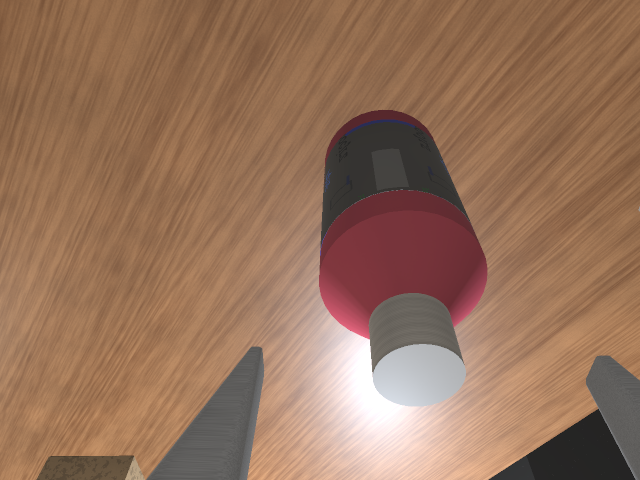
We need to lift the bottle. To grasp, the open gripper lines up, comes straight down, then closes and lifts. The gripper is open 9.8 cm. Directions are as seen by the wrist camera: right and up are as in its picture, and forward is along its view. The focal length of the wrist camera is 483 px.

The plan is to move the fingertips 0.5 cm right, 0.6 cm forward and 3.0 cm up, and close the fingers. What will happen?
The fingers miss it, and close on air.

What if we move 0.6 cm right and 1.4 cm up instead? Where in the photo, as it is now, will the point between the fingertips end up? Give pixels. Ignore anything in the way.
(444, 317)

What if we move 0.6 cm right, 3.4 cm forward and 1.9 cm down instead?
(421, 392)
